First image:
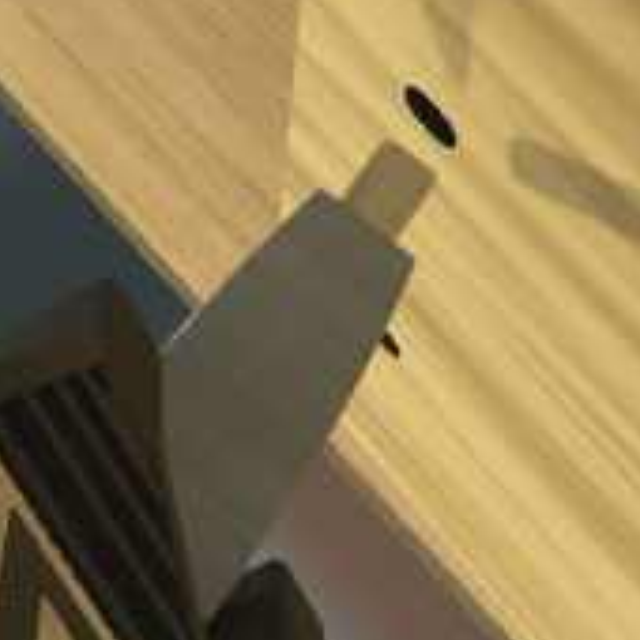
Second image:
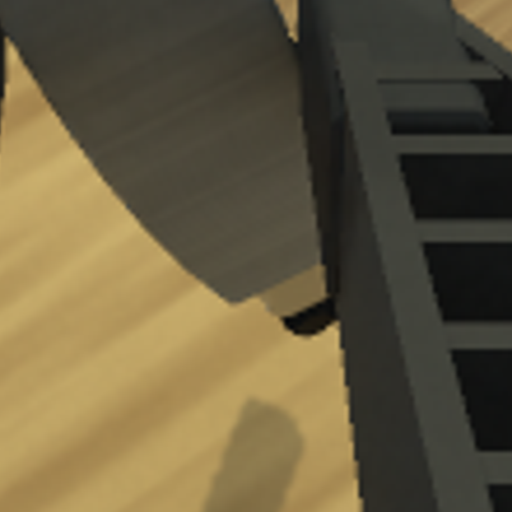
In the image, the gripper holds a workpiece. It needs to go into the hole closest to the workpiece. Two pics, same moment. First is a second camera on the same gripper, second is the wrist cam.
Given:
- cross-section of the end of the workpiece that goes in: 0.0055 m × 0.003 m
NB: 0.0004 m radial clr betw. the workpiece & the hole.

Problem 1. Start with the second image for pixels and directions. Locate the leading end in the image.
[299, 292]

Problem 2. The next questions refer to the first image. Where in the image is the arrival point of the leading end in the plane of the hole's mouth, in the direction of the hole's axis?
[447, 134]

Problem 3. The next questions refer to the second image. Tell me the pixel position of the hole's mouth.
[317, 306]

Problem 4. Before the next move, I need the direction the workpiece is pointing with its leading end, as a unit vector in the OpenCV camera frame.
[0.33, 0.58, 0.75]

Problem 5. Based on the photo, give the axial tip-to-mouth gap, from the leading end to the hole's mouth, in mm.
4 mm

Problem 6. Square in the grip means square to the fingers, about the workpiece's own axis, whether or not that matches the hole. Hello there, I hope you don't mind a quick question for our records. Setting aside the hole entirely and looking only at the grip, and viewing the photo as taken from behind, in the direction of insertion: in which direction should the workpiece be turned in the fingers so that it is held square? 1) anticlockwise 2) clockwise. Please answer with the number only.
2

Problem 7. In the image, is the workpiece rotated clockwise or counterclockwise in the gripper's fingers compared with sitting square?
counterclockwise

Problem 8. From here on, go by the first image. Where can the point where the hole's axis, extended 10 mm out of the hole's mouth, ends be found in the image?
[331, 186]

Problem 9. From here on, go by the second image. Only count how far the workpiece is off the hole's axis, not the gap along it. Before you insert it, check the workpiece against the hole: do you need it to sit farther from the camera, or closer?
Farther

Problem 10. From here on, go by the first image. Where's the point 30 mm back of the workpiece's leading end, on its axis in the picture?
[187, 471]

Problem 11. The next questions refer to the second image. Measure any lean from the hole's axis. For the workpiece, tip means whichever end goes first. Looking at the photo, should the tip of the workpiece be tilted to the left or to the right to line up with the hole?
To the left.

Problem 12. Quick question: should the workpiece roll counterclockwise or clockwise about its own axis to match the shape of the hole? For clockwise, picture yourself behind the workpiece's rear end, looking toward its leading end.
counterclockwise

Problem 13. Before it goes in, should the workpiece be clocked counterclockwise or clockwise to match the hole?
counterclockwise

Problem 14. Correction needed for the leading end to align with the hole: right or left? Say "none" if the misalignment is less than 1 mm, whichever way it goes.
right

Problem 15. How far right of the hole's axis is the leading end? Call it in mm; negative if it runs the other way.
-1

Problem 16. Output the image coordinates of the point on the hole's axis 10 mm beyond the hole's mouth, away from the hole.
[325, 229]

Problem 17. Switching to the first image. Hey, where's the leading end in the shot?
[409, 161]

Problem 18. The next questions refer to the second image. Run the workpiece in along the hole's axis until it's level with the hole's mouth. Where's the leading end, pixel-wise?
[296, 320]

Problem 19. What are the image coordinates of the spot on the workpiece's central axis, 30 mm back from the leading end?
[172, 64]

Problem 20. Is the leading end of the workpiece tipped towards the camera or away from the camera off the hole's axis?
away

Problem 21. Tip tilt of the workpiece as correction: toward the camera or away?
As correction, the tip should be tilted 6.1° toward the camera.

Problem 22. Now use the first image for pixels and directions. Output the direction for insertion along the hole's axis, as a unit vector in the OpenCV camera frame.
[0.80, -0.58, 0.17]

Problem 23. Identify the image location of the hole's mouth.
[430, 116]
